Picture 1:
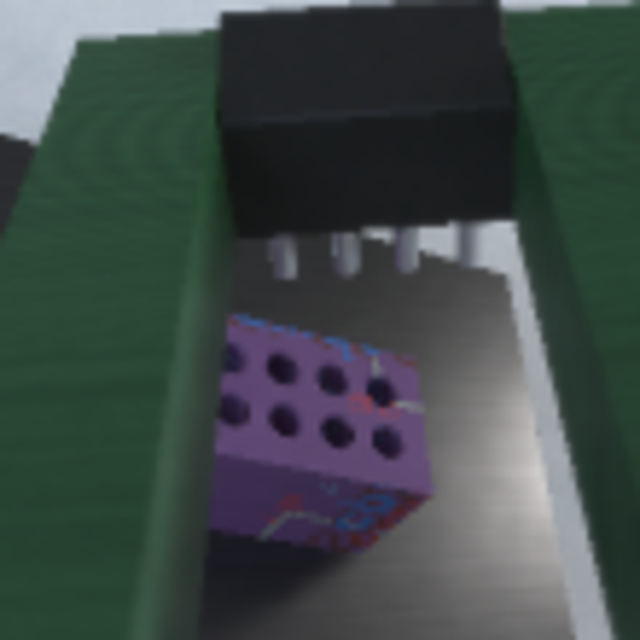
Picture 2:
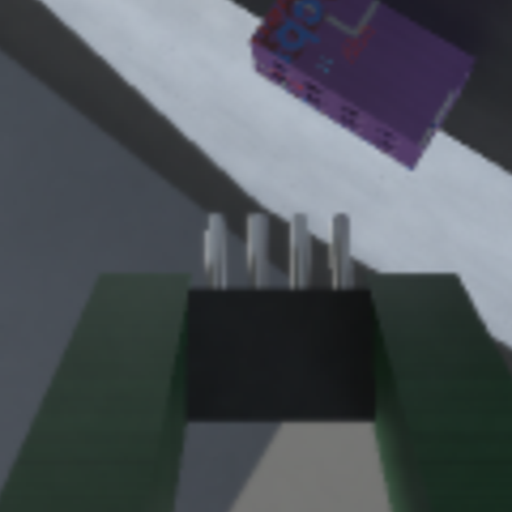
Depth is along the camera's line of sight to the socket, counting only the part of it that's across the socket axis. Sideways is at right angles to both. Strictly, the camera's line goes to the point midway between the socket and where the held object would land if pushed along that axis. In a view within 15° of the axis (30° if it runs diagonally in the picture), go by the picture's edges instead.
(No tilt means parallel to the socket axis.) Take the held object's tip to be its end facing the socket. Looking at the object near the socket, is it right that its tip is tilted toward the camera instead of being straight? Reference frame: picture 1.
No
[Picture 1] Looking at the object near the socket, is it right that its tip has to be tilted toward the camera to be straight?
Yes
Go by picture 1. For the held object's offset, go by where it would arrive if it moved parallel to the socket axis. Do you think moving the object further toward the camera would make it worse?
No
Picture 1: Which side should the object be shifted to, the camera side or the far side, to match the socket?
The camera side, 5 mm.
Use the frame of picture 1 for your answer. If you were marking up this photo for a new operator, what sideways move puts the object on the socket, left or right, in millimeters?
Right, 6 mm
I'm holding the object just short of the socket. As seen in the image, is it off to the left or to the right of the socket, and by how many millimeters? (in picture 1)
To the left, 6 mm
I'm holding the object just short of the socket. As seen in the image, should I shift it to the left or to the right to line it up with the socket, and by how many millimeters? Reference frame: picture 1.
To the right, 6 mm
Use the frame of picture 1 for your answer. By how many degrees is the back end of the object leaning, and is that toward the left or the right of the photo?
25°, toward the left.
